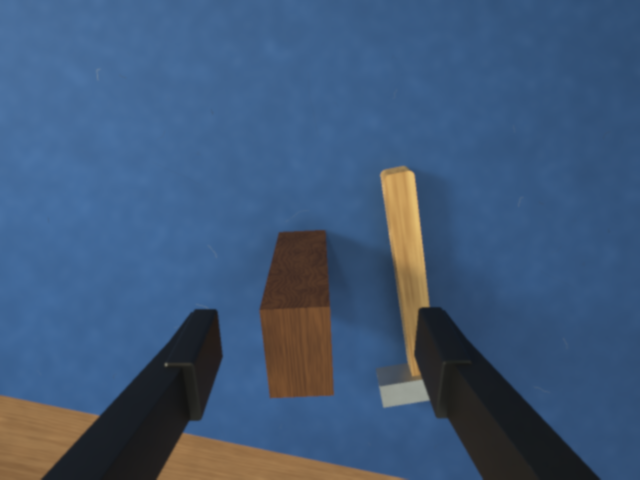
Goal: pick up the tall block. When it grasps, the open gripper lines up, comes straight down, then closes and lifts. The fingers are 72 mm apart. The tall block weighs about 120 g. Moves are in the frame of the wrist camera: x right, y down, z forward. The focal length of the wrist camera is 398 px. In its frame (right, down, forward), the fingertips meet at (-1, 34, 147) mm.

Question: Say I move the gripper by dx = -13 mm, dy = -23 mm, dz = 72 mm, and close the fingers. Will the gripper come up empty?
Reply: Yes
